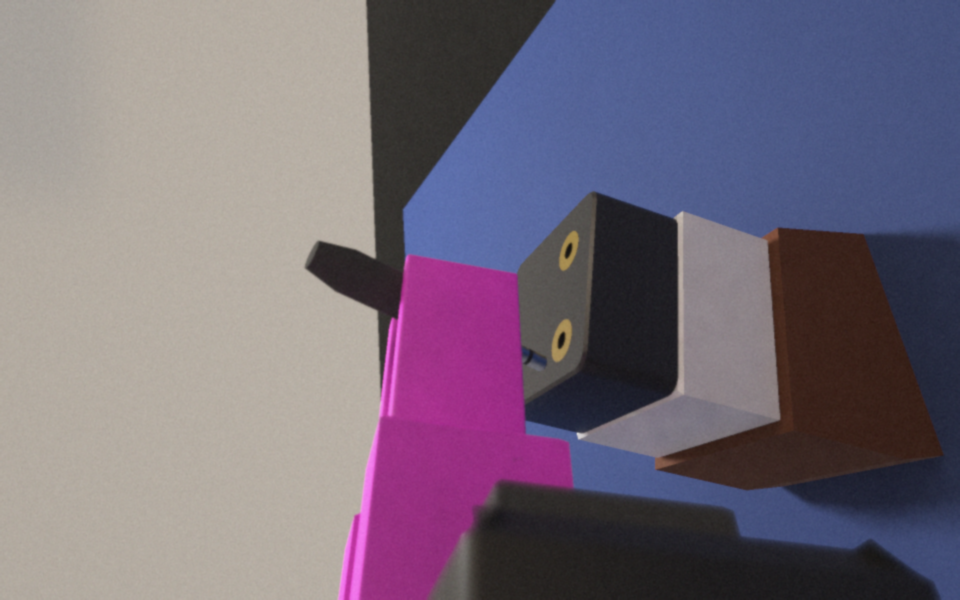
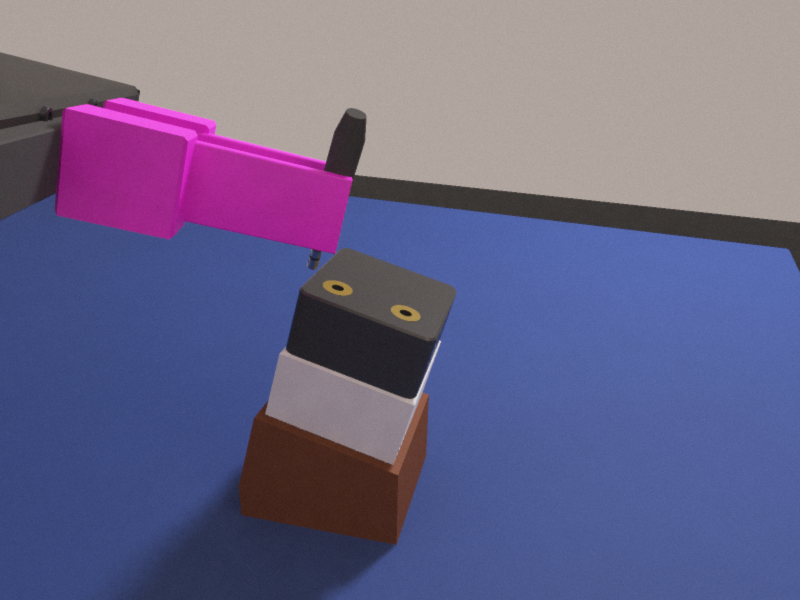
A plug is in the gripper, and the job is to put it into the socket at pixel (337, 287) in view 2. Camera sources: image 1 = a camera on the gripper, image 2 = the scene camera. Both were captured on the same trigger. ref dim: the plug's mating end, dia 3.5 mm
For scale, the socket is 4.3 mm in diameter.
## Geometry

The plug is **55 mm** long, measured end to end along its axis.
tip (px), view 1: [543, 364]
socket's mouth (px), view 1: [561, 340]
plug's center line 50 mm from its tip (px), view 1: [334, 265]
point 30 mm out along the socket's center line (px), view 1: [438, 306]
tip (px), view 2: [311, 267]
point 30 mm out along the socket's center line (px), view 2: [360, 204]
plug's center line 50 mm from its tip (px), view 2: [351, 128]
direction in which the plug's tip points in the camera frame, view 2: [-0.30, 0.73, 0.62]
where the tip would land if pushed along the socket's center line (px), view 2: [307, 283]
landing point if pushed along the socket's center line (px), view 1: [568, 370]
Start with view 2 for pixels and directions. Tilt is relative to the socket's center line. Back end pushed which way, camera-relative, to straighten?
Away from the camera.
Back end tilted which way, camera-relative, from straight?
Toward the camera.
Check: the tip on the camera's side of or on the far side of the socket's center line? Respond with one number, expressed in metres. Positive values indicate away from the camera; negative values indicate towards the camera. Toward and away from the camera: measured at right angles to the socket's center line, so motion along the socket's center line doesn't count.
-0.0024
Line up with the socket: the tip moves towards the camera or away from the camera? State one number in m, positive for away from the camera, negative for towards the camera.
0.0024
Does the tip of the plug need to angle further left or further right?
Further right
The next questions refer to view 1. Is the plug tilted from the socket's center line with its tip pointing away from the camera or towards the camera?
away
